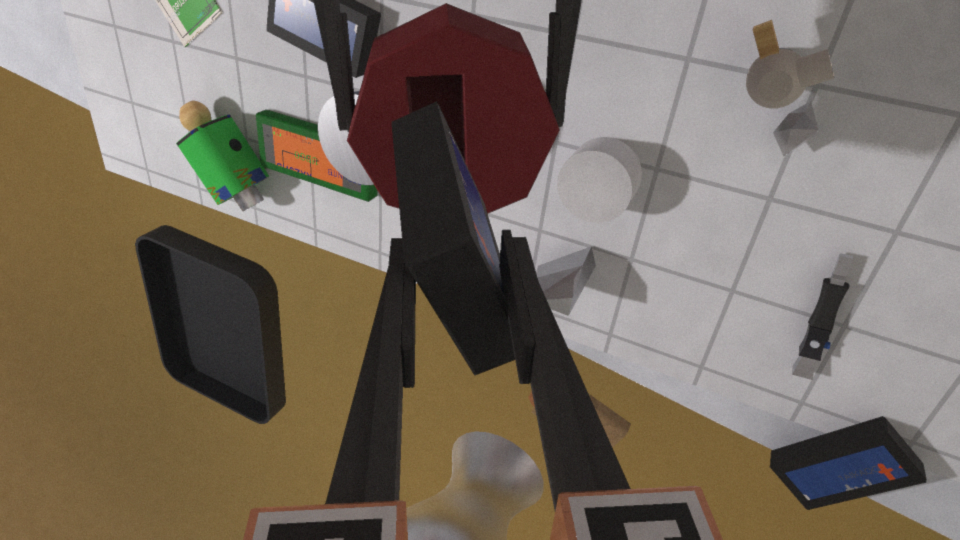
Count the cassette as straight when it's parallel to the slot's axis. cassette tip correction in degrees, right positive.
4
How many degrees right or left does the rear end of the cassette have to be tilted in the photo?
4° left.
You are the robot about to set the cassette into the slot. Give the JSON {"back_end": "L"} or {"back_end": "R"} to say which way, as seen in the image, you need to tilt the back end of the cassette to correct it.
{"back_end": "L"}
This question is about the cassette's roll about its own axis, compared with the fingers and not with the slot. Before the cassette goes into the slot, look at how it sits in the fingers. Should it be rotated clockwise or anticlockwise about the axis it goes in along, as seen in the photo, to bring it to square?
It should be rotated clockwise.
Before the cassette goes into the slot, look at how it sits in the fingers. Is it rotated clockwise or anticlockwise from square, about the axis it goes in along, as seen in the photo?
It's rotated anticlockwise from square.
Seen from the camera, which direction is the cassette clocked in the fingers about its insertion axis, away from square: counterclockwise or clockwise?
counterclockwise
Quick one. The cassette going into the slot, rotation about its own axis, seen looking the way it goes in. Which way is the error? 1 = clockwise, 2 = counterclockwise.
2
